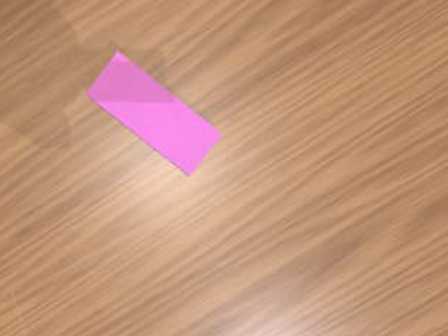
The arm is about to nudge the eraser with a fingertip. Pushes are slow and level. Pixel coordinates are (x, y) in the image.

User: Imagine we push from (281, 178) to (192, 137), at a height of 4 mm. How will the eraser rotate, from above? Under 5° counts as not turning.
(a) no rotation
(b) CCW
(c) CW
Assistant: a

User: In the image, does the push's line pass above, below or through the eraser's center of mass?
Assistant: Through it

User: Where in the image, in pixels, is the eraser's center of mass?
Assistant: (154, 115)

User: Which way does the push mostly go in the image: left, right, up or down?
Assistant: left
